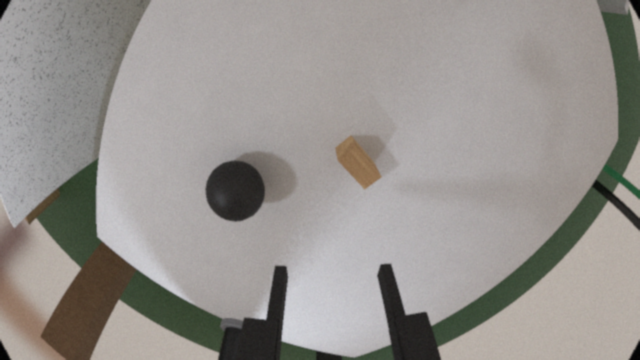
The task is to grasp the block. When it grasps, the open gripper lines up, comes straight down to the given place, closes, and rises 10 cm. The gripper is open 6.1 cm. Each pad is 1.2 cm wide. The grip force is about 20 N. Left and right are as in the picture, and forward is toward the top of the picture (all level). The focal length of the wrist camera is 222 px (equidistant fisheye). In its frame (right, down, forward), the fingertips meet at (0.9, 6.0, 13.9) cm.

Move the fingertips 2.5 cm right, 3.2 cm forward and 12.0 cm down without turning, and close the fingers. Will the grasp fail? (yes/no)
no

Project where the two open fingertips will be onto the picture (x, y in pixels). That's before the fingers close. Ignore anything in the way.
(322, 154) and (379, 154)

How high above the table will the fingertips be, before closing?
1.2 cm

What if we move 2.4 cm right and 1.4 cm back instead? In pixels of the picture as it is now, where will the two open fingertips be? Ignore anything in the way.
(324, 281) and (405, 276)

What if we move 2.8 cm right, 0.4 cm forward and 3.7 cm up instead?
(332, 316) and (434, 305)

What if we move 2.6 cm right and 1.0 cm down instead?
(326, 258) and (408, 254)

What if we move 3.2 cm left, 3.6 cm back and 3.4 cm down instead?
(260, 262) and (327, 264)

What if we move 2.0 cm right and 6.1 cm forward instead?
(316, 193) and (429, 192)

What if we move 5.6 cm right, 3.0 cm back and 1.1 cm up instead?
(366, 303) and (438, 293)

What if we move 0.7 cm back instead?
(288, 275) and (376, 274)

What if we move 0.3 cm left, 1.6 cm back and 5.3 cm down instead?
(292, 233) and (359, 233)
